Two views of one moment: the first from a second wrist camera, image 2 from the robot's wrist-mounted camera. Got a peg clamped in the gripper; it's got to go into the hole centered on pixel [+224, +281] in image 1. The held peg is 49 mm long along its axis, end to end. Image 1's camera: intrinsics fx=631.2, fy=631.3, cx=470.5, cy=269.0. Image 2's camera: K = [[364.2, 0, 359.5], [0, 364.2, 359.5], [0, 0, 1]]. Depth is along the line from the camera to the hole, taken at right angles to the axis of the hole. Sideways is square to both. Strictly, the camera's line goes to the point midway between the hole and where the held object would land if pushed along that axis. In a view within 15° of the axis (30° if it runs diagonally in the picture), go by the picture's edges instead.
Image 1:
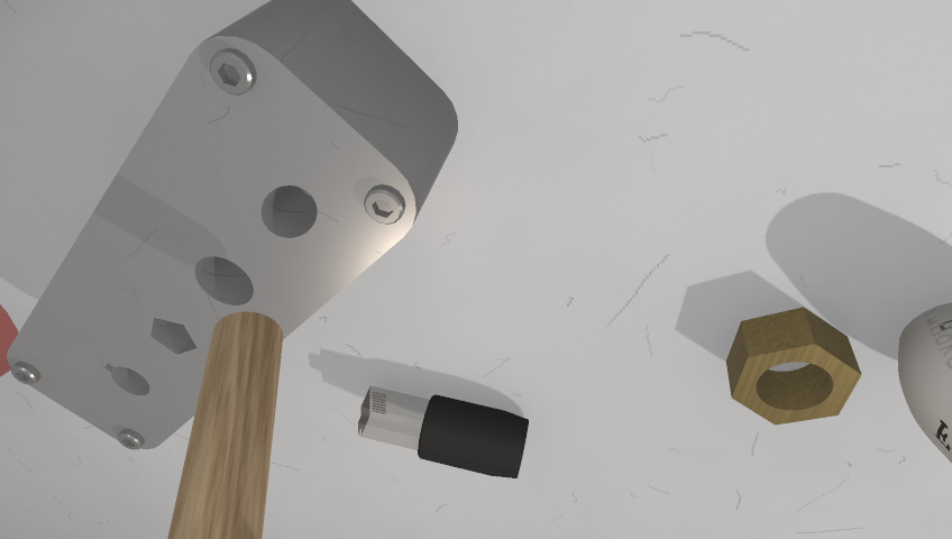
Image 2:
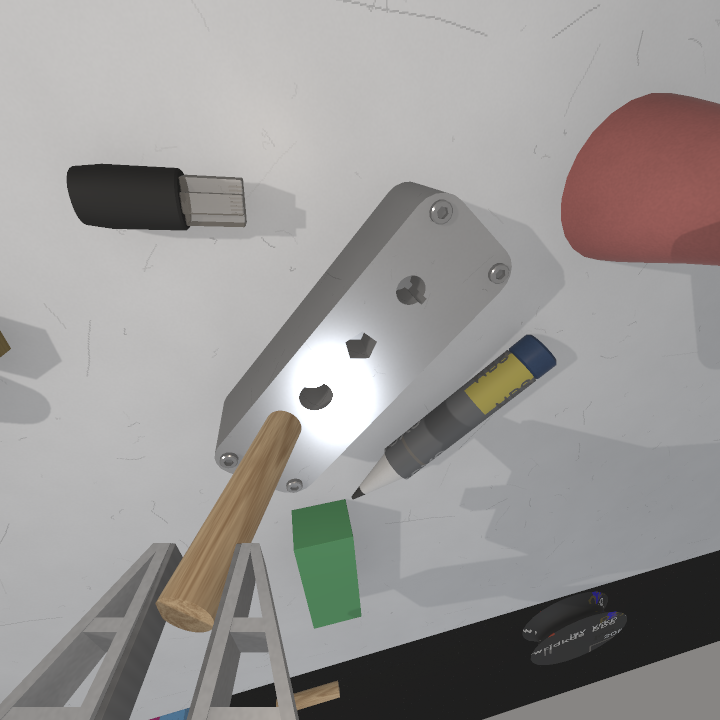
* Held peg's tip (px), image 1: (248, 335)
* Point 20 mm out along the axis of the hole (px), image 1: (153, 367)
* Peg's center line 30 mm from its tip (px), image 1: (218, 522)
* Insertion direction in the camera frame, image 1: [0.21, -0.60, 0.77]
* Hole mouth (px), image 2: (316, 396)
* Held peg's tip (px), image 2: (283, 425)
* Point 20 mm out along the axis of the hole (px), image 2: (323, 441)
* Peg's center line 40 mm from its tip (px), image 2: (212, 561)
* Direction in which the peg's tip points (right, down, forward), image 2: [0.15, -0.47, 0.87]
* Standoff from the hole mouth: 11.0 mm
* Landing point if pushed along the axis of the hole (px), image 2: (282, 401)
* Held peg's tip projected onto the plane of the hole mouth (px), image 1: (280, 290)
